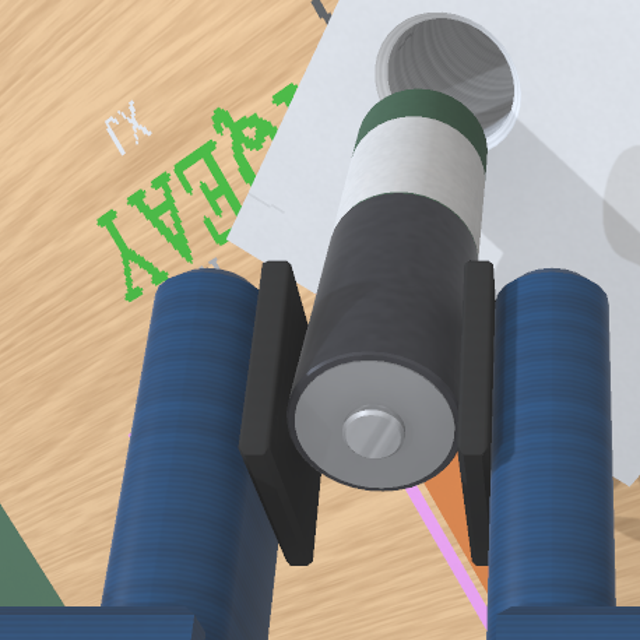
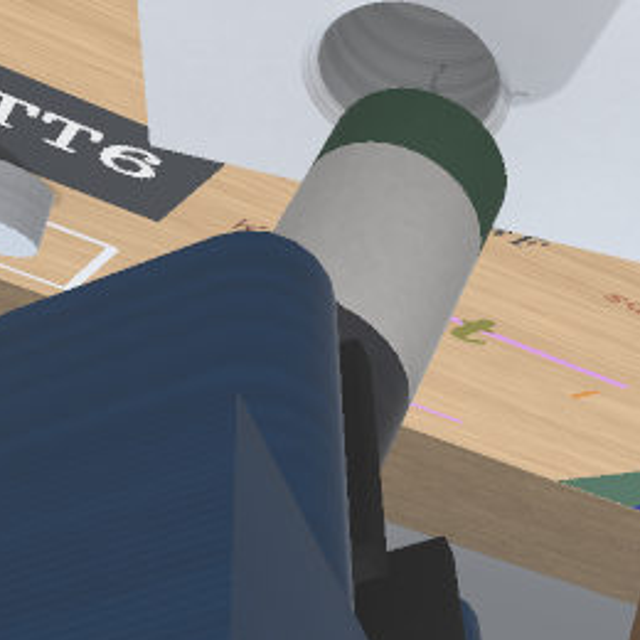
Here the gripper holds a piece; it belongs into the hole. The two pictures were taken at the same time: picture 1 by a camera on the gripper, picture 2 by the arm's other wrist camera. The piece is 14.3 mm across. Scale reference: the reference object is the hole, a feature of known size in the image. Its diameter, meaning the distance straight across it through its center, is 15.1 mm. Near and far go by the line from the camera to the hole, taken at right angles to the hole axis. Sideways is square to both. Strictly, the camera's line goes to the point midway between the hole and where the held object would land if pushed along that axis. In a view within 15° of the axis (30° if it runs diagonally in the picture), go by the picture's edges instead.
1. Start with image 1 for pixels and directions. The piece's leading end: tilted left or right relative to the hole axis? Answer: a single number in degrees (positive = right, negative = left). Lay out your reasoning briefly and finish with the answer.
Leading end at [422, 148]
50 mm back along its center line: [374, 427]
If it were straight, that would be at [227, 412]
The difference has a component of 124.3 px right
At about 12.45 px/mm, that's 124.3 / 12.45 = 10.0 mm
Its tail end leans asin(10.0 / 50) = 12° that way, so its leading end points left
So: -12
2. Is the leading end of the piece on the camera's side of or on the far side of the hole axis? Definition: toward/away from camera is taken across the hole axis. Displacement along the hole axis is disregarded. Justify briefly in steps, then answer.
Image 1: leading end at [422, 148], hole at [447, 86]
Image 2: leading end at [418, 167], hole at [404, 85]
Let g be the gap along the axis, d the offset away from image 1's camera, and s the offset to the right in image 1
s ≈ 1.9 mm
In image 1 it looks 6.9 mm out along the axis: 0.49 g + 0.87 d - 0.01 s = 6.9
In image 2 it looks 5.4 mm out along the axis: 0.75 g + 0.01 d - 0.67 s = 5.4
Solving: g = 8.9 mm, d = 3.0 mm
So: far side
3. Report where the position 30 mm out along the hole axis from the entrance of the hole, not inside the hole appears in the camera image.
[352, 210]
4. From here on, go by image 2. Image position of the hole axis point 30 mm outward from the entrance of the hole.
[307, 396]
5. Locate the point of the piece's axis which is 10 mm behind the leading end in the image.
[375, 248]
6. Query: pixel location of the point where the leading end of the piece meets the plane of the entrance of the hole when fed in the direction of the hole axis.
[444, 80]
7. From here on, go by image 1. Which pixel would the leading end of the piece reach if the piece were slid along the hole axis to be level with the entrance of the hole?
[447, 114]
